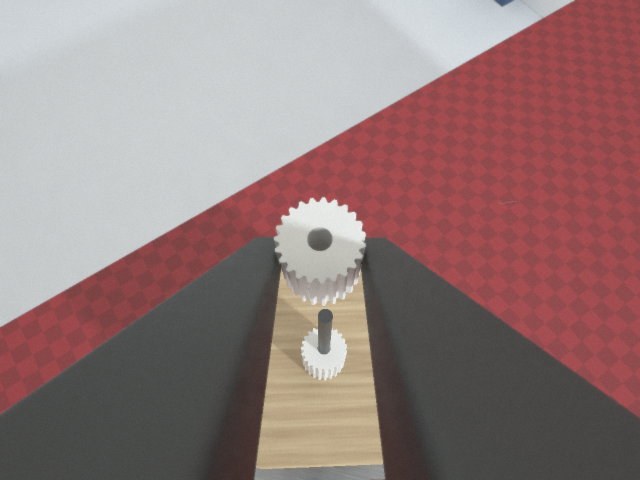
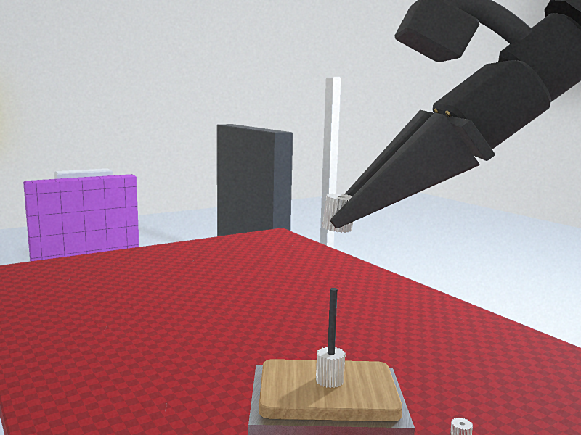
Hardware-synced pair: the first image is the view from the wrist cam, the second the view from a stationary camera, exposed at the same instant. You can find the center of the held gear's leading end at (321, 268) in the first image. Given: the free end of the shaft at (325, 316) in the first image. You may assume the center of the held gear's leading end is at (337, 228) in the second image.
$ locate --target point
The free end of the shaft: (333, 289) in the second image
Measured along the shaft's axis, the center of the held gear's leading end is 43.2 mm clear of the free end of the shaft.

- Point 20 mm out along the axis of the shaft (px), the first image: (326, 296)
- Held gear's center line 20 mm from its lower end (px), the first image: (319, 241)
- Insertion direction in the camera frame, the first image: [0.00, 0.44, 0.90]
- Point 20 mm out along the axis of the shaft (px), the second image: (335, 261)
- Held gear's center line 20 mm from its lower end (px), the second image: (341, 198)
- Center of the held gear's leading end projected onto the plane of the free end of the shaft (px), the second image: (334, 289)
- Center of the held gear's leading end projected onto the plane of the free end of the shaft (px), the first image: (320, 316)
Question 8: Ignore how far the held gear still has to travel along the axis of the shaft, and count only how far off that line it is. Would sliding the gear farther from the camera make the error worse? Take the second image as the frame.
No
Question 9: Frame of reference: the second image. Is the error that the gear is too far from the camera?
No
